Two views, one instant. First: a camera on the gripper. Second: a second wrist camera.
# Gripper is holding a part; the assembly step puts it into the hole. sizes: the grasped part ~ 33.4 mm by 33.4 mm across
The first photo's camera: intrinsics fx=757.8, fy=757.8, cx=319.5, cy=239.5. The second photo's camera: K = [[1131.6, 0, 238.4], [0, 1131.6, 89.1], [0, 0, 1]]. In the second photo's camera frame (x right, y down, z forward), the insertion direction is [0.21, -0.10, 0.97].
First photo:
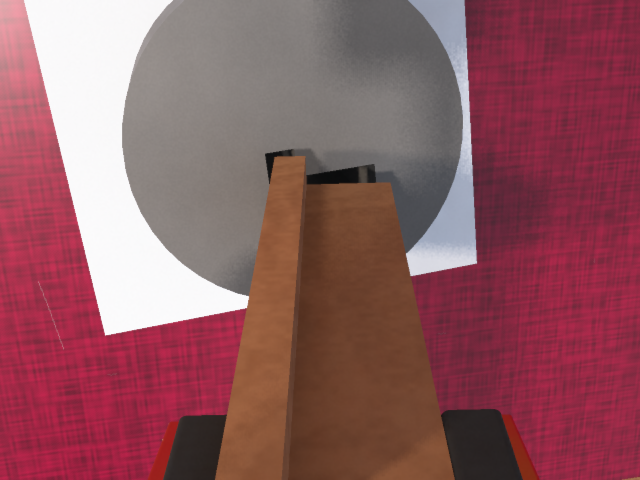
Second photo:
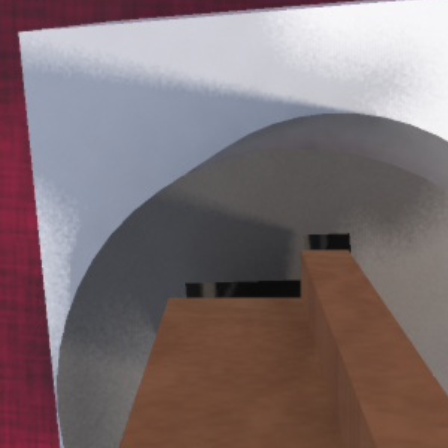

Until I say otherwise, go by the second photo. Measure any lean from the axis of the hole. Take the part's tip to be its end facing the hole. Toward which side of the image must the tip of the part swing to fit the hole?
Right
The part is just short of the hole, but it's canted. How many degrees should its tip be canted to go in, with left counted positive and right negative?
-12°
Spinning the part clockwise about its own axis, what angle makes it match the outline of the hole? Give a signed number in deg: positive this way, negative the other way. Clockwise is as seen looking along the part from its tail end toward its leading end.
-4
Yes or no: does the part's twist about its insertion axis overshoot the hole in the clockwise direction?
Yes
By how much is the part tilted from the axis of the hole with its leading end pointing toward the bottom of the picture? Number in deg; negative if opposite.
6
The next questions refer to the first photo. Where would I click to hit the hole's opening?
[325, 197]
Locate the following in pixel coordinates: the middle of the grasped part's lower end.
[334, 208]
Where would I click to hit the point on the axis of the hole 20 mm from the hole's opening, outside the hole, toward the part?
[339, 215]
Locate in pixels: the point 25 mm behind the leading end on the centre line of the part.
[334, 244]
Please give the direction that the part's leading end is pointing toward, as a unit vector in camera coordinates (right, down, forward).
[0.01, -0.43, 0.90]
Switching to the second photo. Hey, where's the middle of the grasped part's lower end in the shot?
[258, 340]
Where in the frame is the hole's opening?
[271, 320]
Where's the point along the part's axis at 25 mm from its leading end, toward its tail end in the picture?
[261, 374]
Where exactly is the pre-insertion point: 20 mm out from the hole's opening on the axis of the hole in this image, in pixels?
[250, 353]
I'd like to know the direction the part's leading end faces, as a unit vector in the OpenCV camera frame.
[0.00, 0.00, 1.00]
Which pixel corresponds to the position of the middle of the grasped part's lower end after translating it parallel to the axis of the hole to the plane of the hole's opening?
[271, 320]
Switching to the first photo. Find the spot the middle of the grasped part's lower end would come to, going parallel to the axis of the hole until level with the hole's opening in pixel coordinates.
[325, 197]
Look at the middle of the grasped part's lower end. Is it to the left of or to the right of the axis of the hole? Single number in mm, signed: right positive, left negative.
0.0
